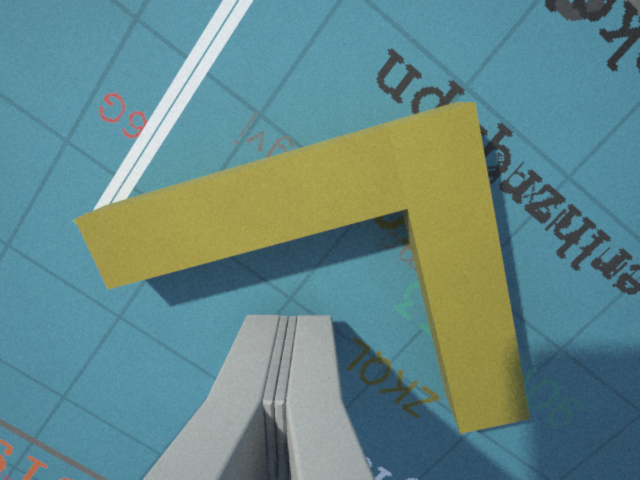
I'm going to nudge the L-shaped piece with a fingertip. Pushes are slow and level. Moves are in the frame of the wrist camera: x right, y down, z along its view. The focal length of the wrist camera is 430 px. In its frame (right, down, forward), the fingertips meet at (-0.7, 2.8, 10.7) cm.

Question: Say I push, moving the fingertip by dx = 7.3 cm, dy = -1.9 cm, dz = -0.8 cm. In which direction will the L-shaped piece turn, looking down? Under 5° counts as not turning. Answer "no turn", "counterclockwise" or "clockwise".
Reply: counterclockwise

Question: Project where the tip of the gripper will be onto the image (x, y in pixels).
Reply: (601, 279)

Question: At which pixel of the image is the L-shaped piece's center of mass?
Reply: (359, 244)

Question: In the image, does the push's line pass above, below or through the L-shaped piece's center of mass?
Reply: Below it

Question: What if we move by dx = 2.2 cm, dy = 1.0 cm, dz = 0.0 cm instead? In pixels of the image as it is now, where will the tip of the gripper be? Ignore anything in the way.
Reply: (377, 391)
